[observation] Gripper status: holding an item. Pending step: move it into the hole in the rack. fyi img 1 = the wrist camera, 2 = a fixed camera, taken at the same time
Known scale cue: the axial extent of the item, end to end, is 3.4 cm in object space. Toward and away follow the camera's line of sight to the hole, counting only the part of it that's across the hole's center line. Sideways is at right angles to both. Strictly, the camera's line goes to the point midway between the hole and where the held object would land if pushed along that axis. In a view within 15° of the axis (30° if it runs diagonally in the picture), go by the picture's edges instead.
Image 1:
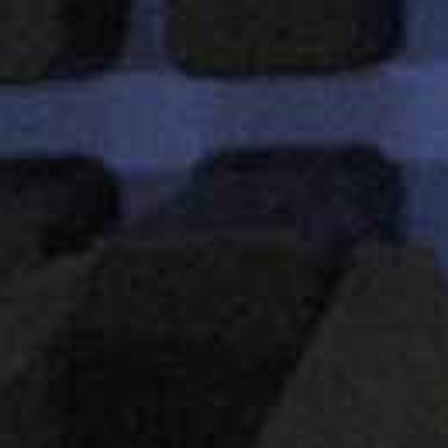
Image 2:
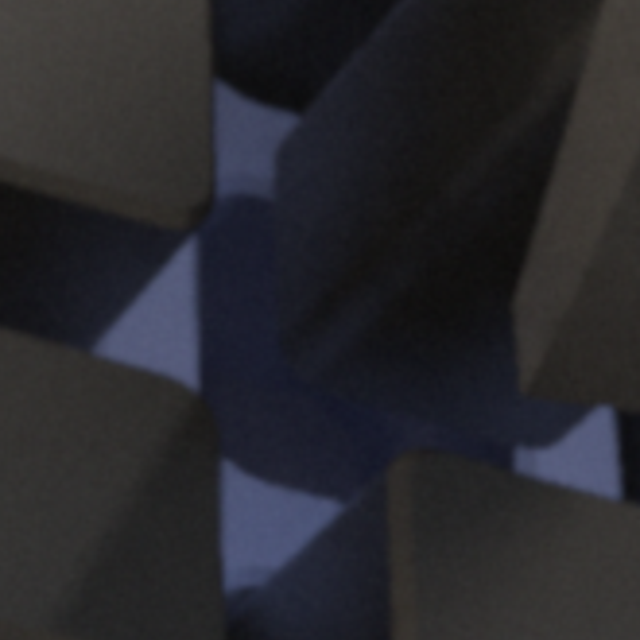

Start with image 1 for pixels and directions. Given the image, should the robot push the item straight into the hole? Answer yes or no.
Yes. It's lined up and straight, so push it straight in.
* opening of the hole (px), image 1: (294, 261)
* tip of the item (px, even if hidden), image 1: (278, 273)
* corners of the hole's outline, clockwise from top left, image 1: (191, 152), (402, 144), (401, 374), (183, 382)
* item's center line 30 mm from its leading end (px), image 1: (204, 352)
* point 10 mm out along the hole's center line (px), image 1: (275, 283)
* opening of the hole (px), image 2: (363, 355)
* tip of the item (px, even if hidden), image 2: (412, 297)
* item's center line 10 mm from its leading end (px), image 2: (511, 196)
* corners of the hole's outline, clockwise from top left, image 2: (201, 168), (510, 259), (530, 546), (206, 458)
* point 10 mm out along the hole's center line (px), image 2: (459, 258)
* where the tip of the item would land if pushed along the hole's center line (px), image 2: (362, 346)
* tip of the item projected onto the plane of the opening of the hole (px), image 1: (288, 262)
